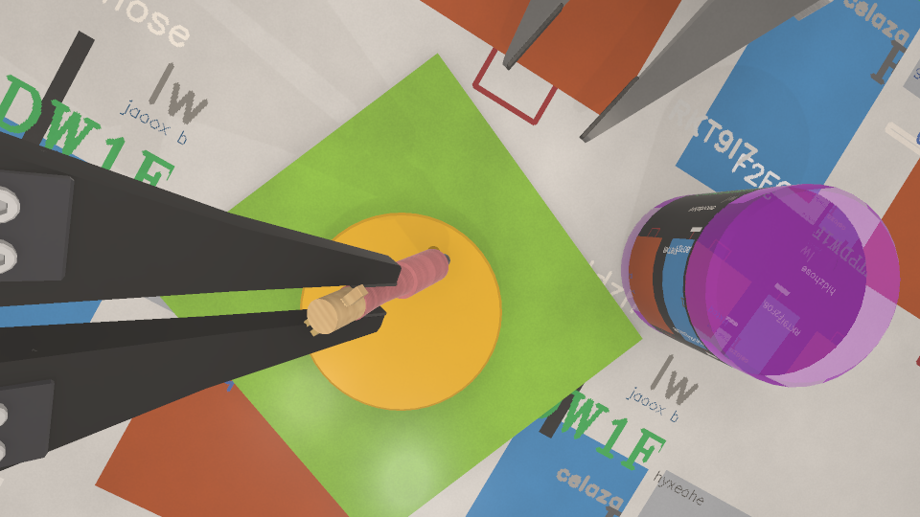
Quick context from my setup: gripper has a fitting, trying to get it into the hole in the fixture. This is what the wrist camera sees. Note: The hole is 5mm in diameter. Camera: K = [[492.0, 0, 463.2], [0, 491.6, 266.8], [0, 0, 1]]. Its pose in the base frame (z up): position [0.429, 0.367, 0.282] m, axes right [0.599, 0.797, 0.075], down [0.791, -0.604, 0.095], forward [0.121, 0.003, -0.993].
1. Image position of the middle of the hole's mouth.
(433, 252)
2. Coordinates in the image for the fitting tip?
(444, 259)
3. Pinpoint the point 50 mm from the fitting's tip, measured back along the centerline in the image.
(371, 293)
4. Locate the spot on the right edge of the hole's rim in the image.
(440, 252)
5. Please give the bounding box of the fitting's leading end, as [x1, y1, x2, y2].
[438, 253, 450, 266]
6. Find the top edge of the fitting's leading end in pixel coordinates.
(444, 253)
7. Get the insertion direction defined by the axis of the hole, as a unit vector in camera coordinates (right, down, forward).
[-0.08, -0.10, 0.99]
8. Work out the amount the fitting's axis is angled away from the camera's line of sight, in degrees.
26°
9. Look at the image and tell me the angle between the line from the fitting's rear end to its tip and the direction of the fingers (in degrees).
23°
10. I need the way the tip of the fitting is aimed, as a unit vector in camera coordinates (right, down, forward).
[0.36, -0.20, 0.91]
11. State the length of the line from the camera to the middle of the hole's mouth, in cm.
18.0 cm
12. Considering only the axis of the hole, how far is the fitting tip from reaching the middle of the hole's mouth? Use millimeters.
Unclear from nearly end-on: probably 0 to 4 mm. A look from the side would help.
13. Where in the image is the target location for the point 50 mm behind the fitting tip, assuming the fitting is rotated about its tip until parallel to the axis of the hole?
(451, 275)
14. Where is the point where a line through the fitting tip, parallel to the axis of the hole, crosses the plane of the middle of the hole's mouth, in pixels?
(444, 259)
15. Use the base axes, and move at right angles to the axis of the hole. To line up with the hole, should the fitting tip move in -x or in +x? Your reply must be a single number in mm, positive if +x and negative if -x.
-4
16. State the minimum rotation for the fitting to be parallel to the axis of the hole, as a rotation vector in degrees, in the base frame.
[-25, 10, 0]
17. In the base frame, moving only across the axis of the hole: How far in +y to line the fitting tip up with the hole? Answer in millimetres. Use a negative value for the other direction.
-2
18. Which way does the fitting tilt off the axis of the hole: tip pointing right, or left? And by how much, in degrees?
right, 26°
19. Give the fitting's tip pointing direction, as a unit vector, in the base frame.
[0.17, 0.41, -0.89]
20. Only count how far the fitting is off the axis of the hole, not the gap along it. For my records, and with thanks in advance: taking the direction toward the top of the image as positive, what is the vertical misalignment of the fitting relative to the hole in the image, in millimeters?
-3 mm
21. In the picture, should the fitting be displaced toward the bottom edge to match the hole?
No
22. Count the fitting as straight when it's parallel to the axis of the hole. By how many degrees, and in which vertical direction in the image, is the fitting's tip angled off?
6° up
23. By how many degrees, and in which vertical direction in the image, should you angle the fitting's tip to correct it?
6° down
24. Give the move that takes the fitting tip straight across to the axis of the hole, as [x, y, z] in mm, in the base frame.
[-4.4, -1.7, 0.0]
